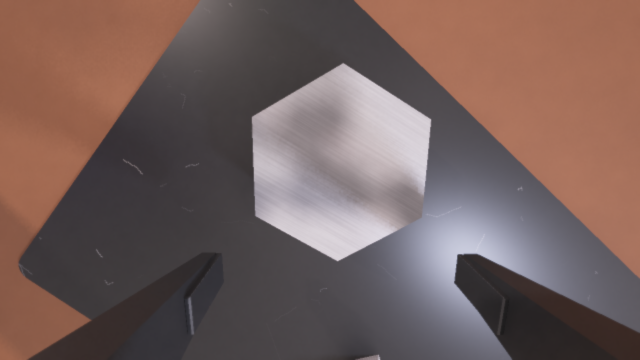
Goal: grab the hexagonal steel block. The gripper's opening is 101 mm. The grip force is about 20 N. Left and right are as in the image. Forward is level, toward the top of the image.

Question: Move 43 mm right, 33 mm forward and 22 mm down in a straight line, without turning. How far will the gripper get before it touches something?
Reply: About 28 mm
